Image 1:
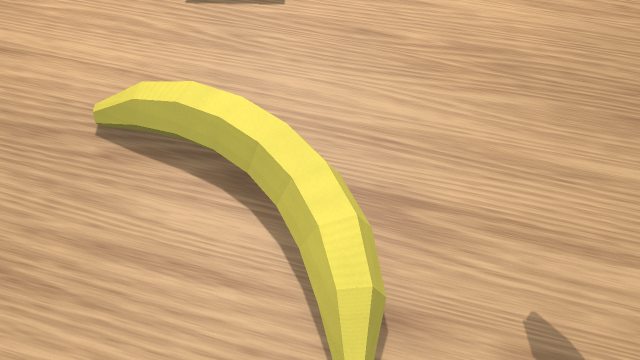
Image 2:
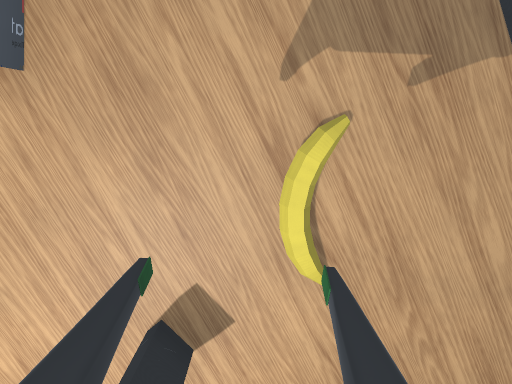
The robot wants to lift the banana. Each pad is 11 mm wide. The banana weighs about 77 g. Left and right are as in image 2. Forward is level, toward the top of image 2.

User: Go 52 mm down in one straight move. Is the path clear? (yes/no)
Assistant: yes
